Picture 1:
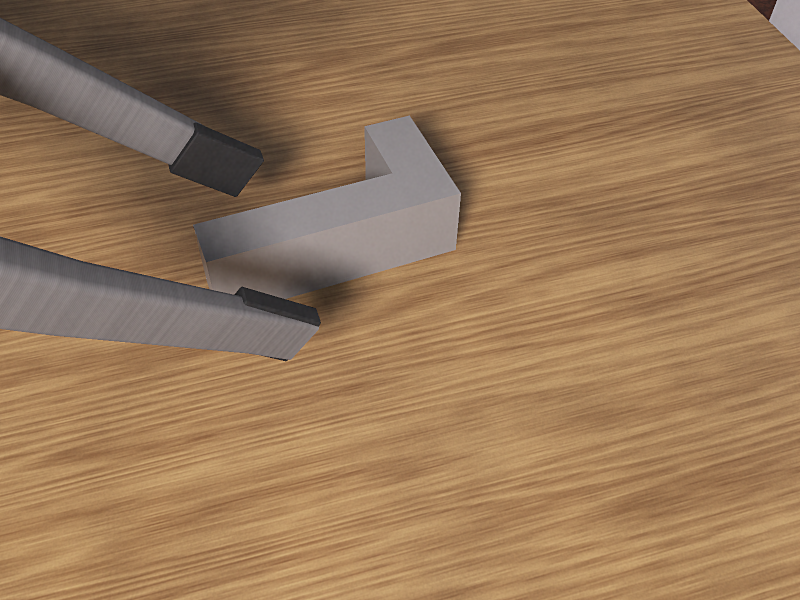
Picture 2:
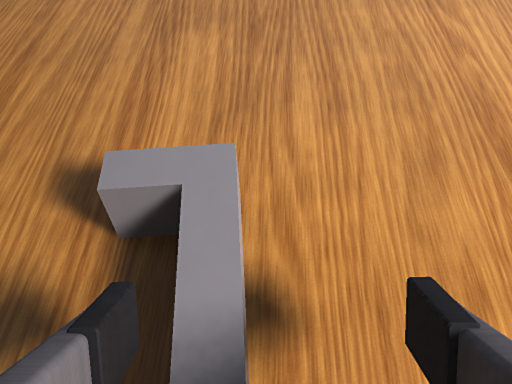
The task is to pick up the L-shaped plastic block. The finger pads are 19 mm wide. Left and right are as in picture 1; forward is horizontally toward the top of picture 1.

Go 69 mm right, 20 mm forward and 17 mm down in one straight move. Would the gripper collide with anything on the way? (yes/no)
yes
